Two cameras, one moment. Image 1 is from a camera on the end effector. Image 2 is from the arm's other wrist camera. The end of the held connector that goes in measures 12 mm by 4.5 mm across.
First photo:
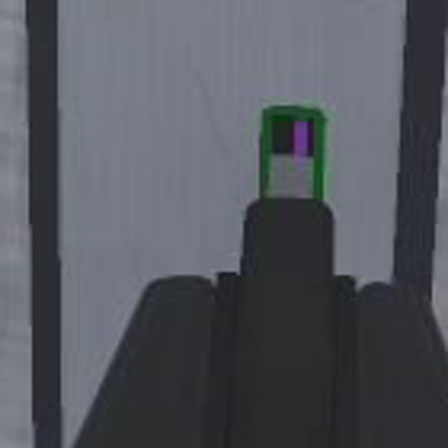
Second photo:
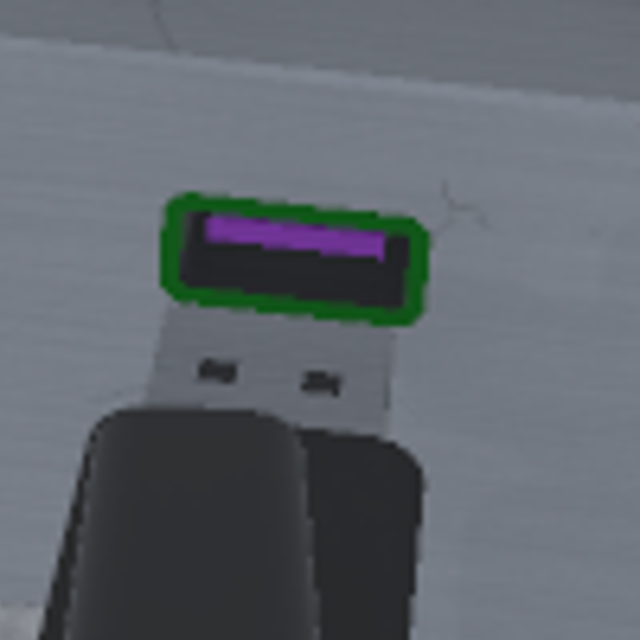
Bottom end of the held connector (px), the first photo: (290, 205)
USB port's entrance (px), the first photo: (291, 166)
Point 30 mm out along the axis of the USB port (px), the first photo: (285, 326)
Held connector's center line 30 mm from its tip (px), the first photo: (283, 381)
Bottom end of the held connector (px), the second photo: (278, 349)
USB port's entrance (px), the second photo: (293, 260)
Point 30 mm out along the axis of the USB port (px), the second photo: (231, 619)
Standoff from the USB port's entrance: 8 mm
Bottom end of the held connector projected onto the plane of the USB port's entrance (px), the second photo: (293, 260)
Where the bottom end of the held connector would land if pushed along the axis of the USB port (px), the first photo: (291, 166)

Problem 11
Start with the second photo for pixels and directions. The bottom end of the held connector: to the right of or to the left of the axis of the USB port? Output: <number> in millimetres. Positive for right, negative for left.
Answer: 0

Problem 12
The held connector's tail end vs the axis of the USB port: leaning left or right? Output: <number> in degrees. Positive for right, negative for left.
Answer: 0

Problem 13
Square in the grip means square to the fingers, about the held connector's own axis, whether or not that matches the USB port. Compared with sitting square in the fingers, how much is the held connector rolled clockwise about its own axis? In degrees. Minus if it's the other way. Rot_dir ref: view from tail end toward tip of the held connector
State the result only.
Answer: 0

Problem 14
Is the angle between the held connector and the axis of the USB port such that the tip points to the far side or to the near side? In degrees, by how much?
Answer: 0°

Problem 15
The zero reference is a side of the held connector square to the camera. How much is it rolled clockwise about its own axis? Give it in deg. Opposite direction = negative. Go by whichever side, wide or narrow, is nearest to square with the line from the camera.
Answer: -5
